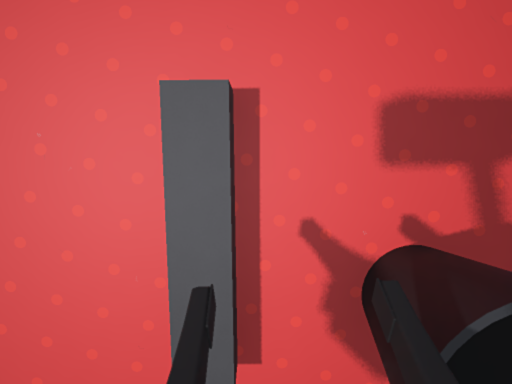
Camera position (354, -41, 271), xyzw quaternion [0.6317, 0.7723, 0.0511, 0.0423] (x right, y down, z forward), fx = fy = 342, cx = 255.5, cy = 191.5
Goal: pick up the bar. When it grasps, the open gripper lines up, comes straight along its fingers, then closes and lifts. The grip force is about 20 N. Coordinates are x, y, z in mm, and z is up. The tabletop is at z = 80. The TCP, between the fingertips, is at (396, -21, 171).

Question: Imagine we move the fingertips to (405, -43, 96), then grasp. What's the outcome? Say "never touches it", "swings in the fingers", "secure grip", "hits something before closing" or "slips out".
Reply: hits something before closing
